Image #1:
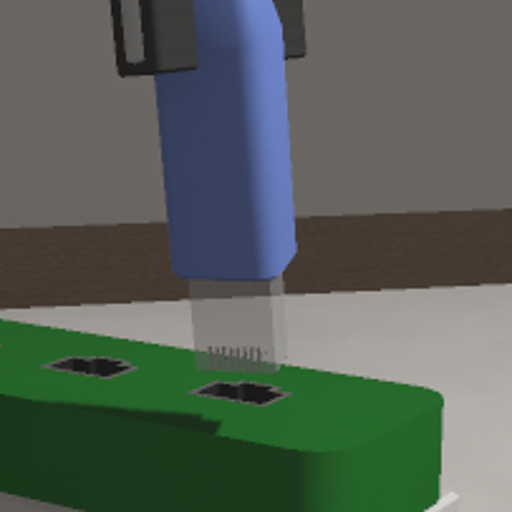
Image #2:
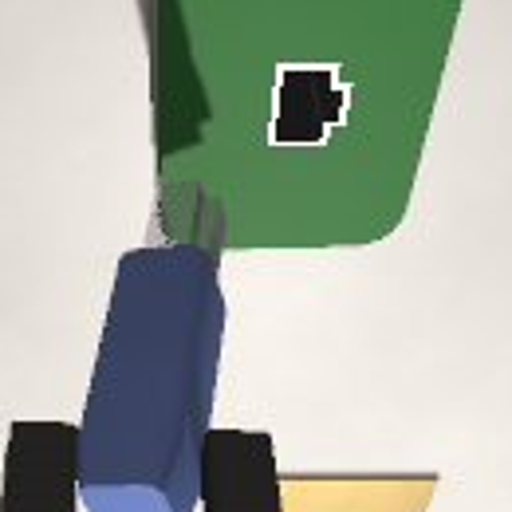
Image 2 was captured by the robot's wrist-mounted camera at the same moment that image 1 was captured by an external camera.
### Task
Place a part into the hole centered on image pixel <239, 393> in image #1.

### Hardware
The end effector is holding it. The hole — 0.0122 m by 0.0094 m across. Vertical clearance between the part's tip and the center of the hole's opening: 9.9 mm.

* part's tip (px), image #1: (242, 364)
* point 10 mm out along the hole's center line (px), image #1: (240, 330)
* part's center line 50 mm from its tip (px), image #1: (215, 14)
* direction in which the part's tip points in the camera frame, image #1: [0.08, 0.93, 0.37]
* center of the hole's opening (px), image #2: (302, 106)
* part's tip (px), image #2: (187, 211)
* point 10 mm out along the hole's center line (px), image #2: (310, 150)
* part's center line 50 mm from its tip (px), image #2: (135, 491)
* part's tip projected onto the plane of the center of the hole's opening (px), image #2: (184, 169)
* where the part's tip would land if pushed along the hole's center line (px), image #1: (241, 431)
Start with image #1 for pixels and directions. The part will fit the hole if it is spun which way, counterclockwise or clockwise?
clockwise
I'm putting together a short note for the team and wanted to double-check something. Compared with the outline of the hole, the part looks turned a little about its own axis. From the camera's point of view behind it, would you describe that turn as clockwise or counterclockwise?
Counterclockwise
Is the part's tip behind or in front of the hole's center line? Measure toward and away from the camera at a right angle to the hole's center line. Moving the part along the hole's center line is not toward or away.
in front
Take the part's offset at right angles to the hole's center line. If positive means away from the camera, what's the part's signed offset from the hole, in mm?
-20 mm
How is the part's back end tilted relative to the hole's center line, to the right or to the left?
left
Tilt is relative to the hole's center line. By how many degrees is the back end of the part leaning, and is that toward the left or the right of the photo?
5°, toward the left.
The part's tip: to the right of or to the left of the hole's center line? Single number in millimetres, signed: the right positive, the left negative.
0
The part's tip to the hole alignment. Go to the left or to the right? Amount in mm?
0 mm
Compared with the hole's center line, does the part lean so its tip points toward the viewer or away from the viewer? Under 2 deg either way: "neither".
away
